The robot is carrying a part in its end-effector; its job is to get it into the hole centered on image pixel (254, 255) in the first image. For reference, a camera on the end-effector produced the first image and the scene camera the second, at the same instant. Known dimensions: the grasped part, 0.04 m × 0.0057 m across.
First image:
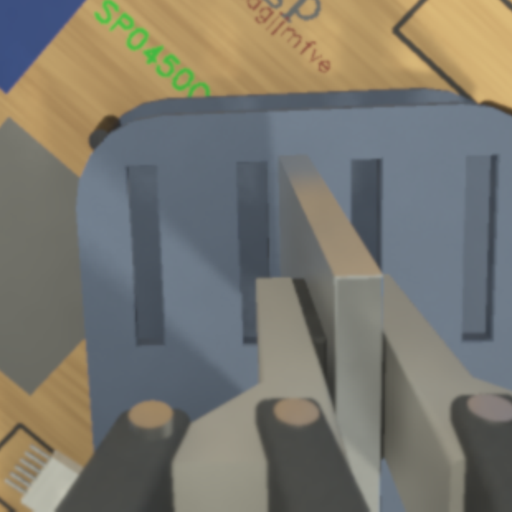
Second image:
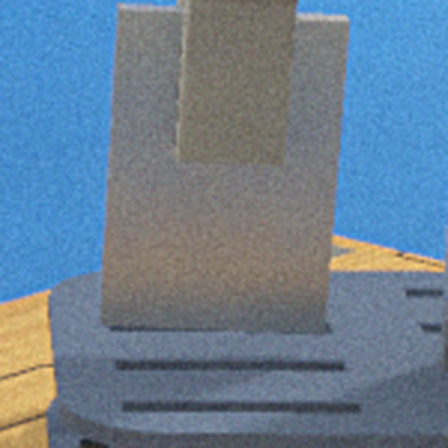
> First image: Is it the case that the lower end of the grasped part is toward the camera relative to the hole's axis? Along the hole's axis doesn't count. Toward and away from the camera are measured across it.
yes
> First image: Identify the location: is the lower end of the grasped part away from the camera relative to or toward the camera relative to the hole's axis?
toward
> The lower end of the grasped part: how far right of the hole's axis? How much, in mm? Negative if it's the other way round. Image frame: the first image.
8.2
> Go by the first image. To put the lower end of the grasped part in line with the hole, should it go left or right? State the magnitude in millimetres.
left, 8.2 mm
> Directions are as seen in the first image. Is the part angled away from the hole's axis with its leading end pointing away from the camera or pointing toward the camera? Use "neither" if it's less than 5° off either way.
neither
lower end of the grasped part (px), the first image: [293, 249]
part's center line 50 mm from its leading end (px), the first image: [347, 394]
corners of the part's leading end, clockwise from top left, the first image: [278, 155], [307, 154], [309, 338], [281, 339]
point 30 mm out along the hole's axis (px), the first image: [268, 320]
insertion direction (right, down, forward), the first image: [0.06, -0.17, 0.98]
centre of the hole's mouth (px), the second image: [230, 364]
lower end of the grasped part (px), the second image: [211, 326]
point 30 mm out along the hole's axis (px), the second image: [236, 199]
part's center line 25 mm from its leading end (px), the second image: [220, 189]
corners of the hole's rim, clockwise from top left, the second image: [115, 358], [342, 360], [346, 370], [117, 369]
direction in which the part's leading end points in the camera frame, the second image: [-0.07, 0.95, 0.31]
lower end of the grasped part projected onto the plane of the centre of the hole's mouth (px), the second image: [210, 351]
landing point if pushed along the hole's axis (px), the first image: [291, 241]
